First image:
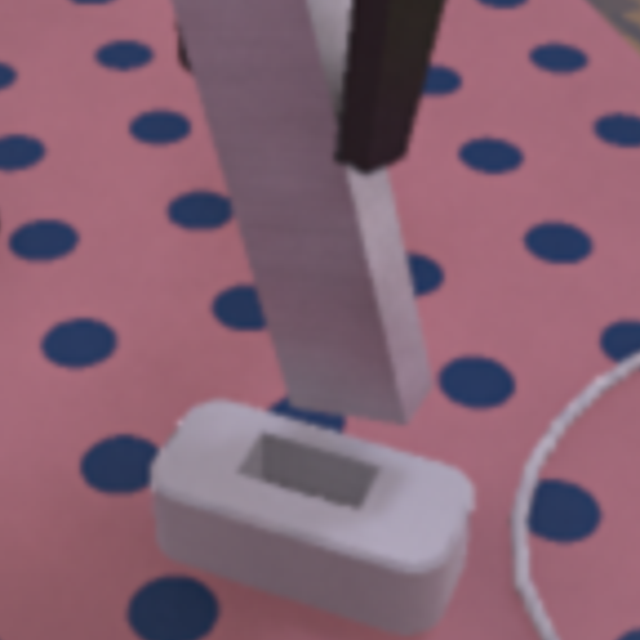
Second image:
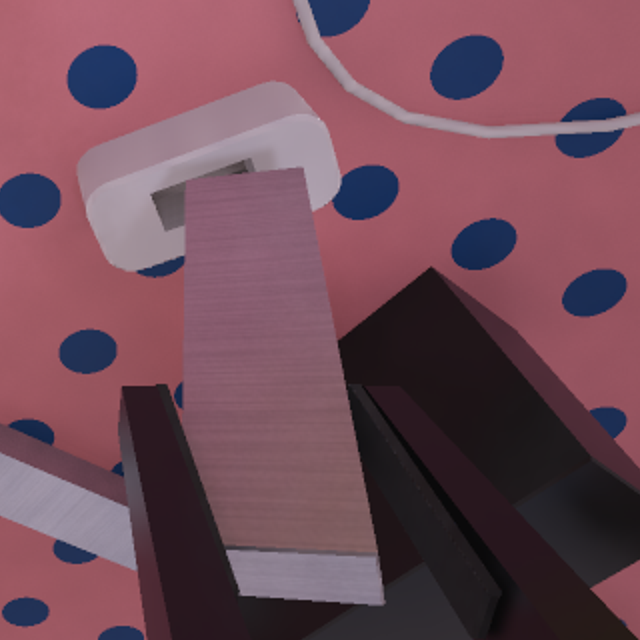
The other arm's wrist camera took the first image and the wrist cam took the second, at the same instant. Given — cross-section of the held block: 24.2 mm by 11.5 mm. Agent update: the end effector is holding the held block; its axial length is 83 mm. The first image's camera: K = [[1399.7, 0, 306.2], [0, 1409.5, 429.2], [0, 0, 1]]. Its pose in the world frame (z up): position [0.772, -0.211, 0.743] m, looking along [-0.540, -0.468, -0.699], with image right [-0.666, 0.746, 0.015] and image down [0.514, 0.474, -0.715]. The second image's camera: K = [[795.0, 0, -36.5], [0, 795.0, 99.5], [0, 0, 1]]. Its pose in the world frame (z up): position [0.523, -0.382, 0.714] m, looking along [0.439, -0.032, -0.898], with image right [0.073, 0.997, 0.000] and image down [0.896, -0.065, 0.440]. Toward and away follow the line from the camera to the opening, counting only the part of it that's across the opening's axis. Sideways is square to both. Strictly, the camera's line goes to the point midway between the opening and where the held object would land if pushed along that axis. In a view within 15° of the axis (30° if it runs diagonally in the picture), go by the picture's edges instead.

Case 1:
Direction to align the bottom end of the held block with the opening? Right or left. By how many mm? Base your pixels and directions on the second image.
left, 8.1 mm

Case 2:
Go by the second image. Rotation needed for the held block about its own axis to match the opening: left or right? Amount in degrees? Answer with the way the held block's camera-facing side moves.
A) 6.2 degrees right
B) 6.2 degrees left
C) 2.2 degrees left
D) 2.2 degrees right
B

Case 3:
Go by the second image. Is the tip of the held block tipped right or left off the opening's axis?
right

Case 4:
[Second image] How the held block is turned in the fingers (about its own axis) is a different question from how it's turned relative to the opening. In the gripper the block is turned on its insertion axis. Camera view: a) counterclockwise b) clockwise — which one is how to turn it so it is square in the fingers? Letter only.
b

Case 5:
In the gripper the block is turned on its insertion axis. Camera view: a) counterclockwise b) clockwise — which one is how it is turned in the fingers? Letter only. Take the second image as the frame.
a

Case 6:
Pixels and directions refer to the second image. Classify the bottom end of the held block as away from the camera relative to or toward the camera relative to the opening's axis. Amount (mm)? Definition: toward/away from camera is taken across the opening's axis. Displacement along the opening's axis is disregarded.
toward, 6.8 mm

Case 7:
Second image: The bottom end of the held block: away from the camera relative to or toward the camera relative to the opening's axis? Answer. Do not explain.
toward
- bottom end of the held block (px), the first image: [362, 398]
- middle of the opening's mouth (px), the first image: [309, 470]
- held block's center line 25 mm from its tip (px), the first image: [333, 285]
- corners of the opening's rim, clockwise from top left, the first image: [261, 431], [381, 467], [359, 511], [236, 473]
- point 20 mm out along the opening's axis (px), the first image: [311, 392]
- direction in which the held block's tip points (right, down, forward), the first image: [0.22, 0.76, 0.61]
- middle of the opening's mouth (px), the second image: [207, 195]
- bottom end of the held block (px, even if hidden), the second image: [246, 193]
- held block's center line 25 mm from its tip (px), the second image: [254, 272]
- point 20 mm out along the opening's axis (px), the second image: [232, 245]
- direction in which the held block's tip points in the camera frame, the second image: [0.24, -0.52, 0.82]
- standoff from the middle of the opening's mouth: 14.5 mm
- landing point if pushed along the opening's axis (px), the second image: [227, 159]
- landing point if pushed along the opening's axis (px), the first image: [358, 453]

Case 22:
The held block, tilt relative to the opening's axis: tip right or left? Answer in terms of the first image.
right
